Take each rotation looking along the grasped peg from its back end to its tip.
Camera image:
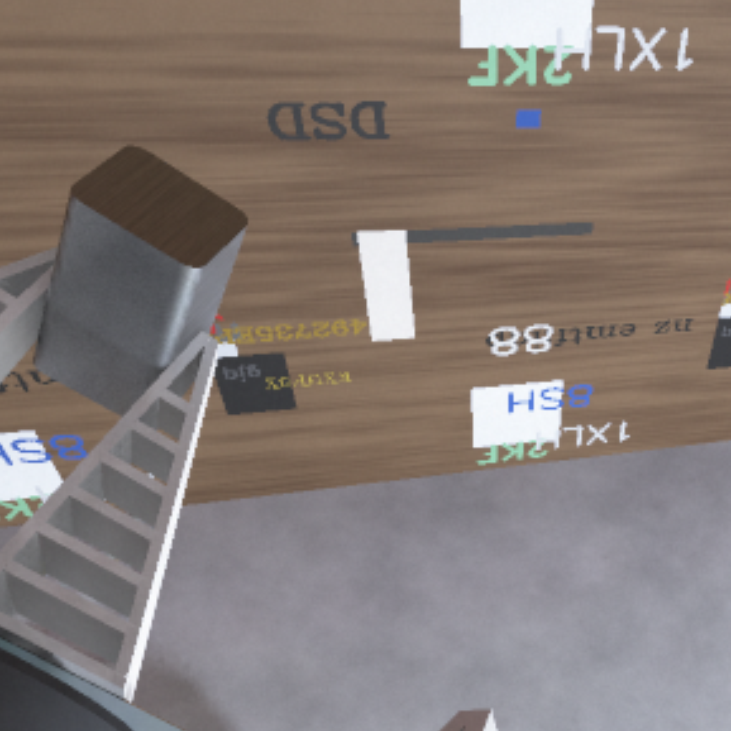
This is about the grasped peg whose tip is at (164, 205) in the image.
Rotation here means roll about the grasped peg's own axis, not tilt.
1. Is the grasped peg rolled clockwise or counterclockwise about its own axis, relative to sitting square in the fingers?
Clockwise
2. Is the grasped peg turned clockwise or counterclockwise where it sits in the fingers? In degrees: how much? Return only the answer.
Clockwise, 3 degrees
